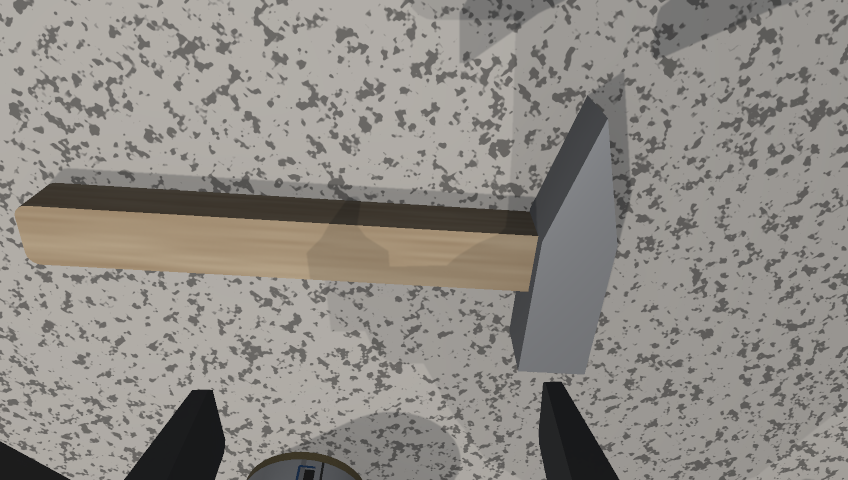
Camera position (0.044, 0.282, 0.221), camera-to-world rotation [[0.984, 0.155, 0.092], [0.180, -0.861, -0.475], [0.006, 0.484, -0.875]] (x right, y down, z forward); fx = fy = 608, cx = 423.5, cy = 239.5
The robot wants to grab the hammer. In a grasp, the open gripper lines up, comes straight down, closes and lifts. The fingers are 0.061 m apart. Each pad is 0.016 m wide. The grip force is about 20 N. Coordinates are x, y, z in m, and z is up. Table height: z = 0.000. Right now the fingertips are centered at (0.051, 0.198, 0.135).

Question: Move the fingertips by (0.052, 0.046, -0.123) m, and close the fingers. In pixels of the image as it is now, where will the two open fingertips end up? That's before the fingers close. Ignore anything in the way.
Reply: (483, 70) and (663, 66)

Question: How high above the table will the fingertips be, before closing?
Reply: 0.013 m

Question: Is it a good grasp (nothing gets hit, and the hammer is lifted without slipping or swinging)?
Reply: No.

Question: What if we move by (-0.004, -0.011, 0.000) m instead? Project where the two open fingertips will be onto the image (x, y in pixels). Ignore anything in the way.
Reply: (199, 453) and (507, 447)

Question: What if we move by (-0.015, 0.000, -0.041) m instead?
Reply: (203, 285) and (450, 279)

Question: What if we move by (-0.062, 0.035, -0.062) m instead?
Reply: (36, 90) and (287, 84)
